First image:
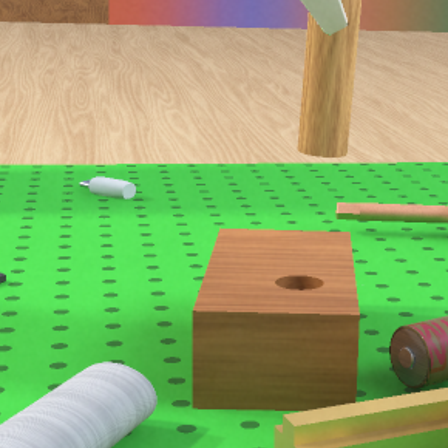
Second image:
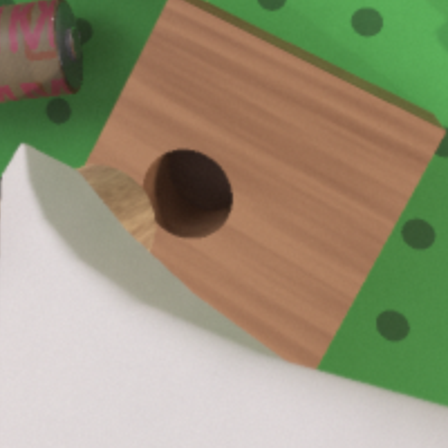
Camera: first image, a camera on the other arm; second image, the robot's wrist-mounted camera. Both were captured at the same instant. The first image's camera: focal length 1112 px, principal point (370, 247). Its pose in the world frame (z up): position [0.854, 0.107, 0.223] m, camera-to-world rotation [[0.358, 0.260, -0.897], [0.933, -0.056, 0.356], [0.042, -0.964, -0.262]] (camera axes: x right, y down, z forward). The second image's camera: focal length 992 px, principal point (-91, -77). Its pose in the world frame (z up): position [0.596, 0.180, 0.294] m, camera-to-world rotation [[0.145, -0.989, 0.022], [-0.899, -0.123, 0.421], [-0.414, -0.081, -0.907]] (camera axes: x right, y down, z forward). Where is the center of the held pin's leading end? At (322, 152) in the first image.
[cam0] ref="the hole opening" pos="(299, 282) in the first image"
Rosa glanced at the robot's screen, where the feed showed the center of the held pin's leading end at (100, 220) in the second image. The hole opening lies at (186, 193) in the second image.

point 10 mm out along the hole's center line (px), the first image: (300, 249)
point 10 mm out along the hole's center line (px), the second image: (176, 204)
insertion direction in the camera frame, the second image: [0.41, 0.08, 0.91]
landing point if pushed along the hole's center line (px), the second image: (156, 175)
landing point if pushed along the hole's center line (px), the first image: (318, 283)

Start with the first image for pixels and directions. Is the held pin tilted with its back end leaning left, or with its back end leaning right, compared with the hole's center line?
right

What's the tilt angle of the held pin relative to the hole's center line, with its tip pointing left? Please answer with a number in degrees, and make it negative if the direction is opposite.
3

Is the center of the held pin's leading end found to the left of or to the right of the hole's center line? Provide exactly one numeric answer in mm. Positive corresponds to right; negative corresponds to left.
5.3

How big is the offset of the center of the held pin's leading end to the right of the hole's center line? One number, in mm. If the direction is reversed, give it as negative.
5.3

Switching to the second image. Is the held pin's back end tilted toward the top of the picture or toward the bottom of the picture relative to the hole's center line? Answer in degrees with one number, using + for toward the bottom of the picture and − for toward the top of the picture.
-2
